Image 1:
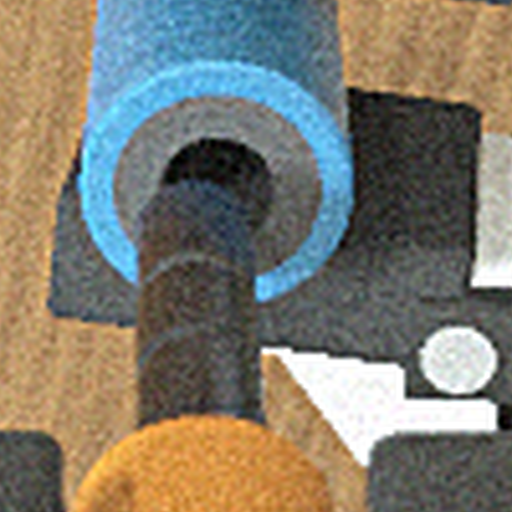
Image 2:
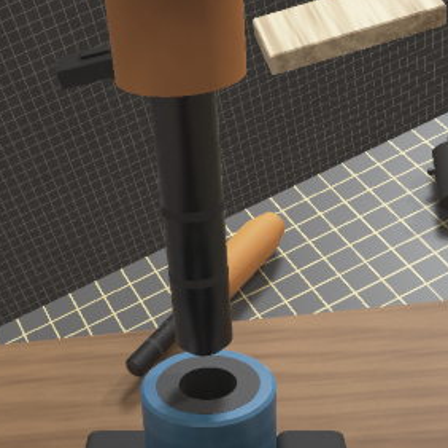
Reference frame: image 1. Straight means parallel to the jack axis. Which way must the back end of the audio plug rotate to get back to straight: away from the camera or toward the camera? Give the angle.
Toward the camera, 2°
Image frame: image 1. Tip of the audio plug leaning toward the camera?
Yes
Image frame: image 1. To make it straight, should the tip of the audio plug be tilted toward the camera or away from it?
The tip should be tilted 2° away from the camera.
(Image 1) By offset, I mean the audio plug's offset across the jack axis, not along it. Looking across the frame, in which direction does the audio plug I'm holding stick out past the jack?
To the left.
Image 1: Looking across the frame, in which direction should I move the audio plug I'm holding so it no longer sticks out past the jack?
To the right.
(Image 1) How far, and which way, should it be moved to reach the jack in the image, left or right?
1 mm right
